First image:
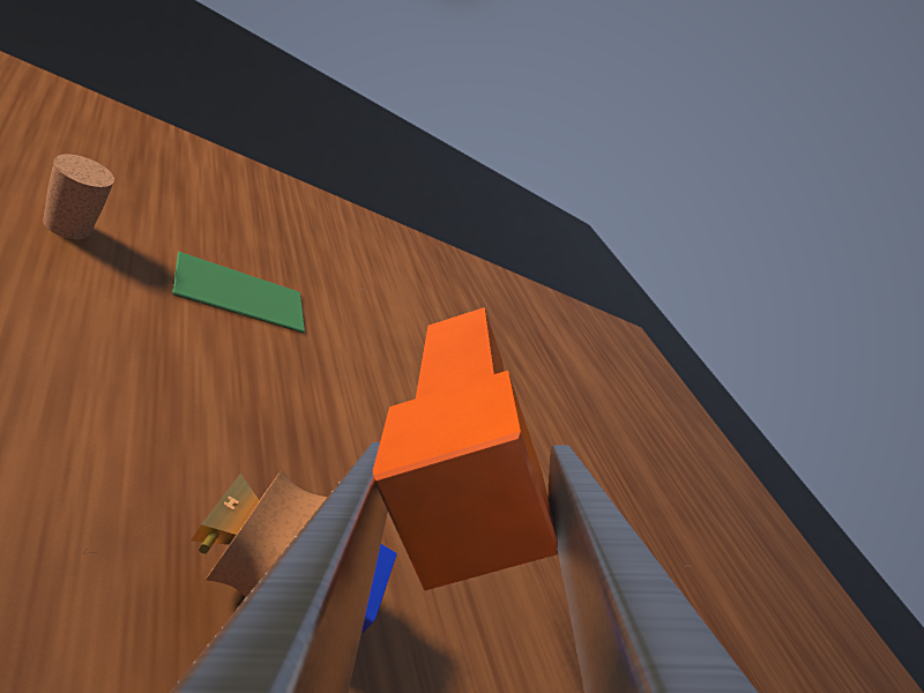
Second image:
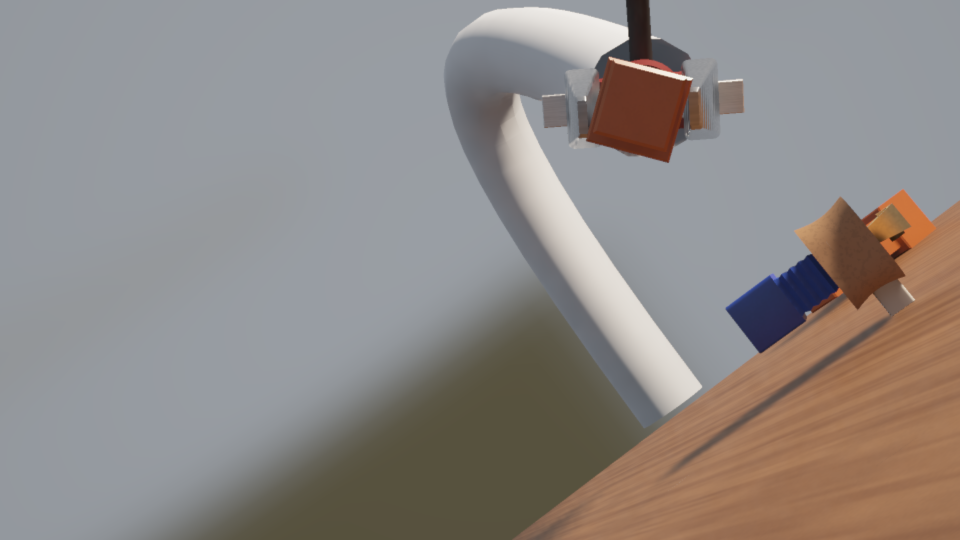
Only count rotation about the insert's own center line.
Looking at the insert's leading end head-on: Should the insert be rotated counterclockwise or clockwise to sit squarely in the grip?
counterclockwise
